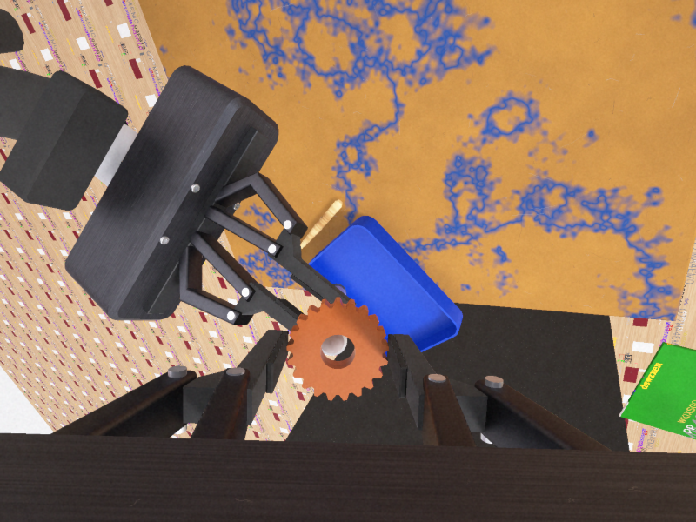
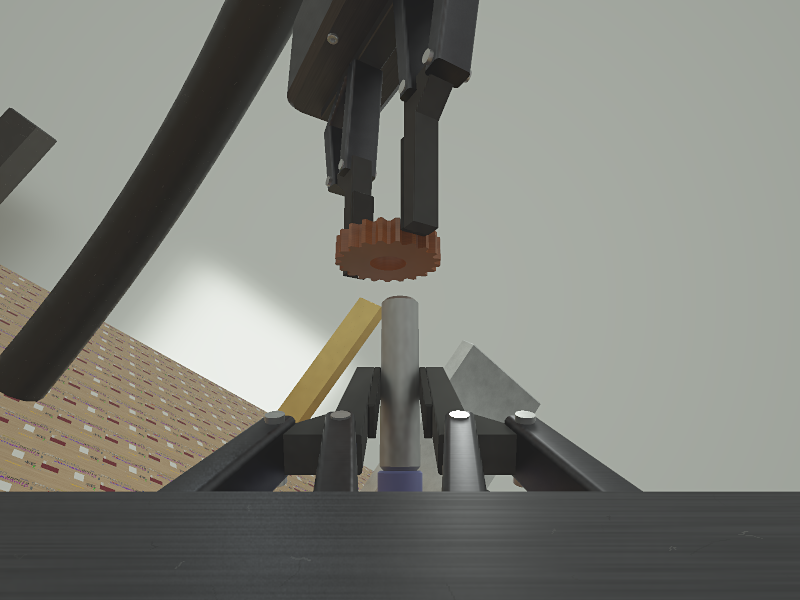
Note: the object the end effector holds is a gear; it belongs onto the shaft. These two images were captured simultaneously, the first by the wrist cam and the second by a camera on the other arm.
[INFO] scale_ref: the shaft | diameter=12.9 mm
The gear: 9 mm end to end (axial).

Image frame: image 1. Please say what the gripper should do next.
Shift the gear 2.5 mm left and 3.5 mm away from the camera. Then slide it straight on.
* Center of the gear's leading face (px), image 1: [338, 344]
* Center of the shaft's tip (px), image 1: [332, 342]
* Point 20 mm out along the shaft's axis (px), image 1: [330, 358]
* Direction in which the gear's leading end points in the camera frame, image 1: [-0.01, -0.11, 0.99]
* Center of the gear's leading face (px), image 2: [388, 263]
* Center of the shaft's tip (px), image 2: [399, 300]
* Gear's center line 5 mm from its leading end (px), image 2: [388, 250]
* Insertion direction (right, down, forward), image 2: [0.00, 0.95, -0.32]
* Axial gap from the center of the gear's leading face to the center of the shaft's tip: 14.2 mm
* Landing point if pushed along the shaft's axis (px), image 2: [387, 300]
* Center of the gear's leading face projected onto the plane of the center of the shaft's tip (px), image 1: [338, 334]
